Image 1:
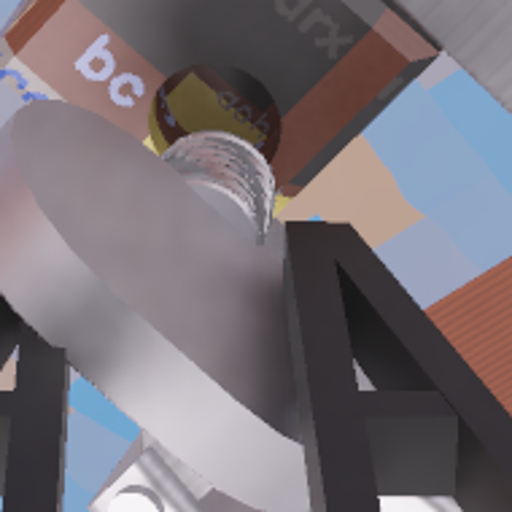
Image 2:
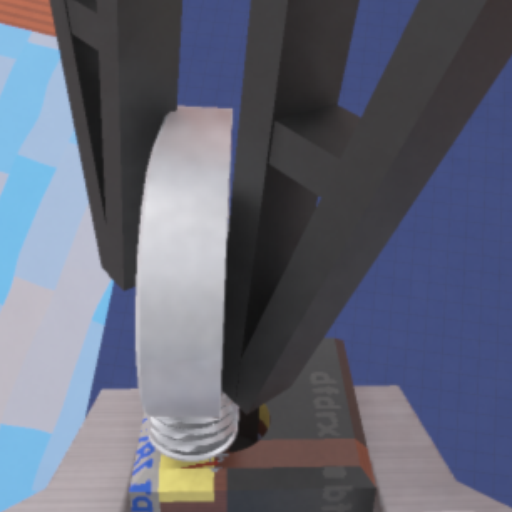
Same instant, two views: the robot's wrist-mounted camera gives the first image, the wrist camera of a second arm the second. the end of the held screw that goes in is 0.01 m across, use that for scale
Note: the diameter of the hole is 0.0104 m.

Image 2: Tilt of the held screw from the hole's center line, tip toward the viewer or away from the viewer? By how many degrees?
toward, 1.7°

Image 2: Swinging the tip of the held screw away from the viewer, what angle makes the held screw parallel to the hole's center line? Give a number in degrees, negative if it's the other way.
1.7

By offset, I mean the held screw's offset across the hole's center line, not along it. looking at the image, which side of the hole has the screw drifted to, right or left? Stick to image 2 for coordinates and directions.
left

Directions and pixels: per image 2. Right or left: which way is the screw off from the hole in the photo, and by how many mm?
Left, 3.6 mm

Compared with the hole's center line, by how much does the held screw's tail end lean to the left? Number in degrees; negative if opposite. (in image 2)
-3.0

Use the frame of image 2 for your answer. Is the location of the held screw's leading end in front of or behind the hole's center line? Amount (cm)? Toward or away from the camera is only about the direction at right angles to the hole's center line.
in front, 0.29 cm

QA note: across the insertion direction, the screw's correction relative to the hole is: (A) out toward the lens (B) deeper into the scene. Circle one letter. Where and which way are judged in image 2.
B
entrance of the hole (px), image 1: (214, 125)
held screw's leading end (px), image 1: (214, 188)
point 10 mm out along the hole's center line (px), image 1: (195, 177)
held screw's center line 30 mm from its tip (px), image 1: (153, 351)
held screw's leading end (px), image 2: (192, 430)
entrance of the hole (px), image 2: (224, 418)
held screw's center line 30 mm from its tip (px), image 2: (195, 170)
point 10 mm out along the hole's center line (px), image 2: (222, 349)
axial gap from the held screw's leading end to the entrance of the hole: 0.15 cm
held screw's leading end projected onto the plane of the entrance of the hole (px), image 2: (193, 439)
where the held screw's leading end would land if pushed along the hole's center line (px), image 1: (216, 180)
